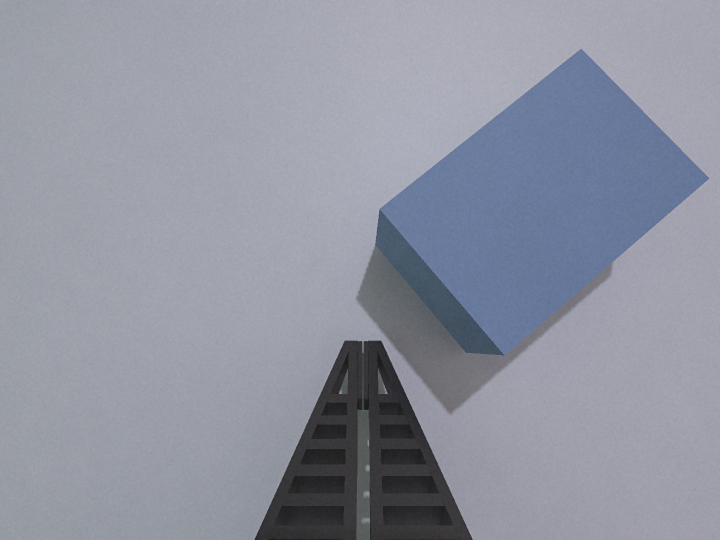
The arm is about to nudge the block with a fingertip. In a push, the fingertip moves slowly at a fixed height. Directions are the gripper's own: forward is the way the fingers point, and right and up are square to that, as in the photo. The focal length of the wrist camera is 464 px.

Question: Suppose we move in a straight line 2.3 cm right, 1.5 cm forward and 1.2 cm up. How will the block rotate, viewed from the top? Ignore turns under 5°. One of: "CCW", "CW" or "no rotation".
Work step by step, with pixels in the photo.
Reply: The push goes from [362, 346] to [447, 276].
In the photo, it goes mostly right.
The center of mass is at [517, 216]. Projected to the push's height, it's at [502, 228].
The push's line passes through the center of mass.
Pushing right, through the center of mass, slides it with almost no turn.
Answer: no rotation

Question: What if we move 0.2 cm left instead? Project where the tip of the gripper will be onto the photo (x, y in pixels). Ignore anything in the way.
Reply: [355, 346]

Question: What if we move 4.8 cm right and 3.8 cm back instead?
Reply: [597, 491]
